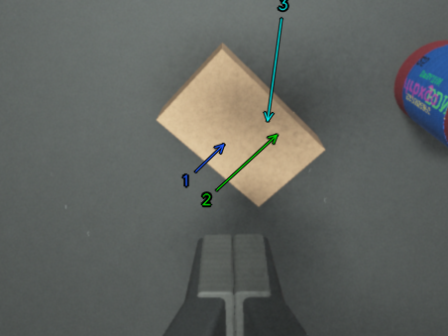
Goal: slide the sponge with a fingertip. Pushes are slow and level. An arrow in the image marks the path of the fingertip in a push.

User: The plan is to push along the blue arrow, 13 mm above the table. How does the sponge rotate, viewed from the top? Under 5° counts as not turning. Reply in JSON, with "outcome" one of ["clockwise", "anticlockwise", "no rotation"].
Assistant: {"outcome": "no rotation"}
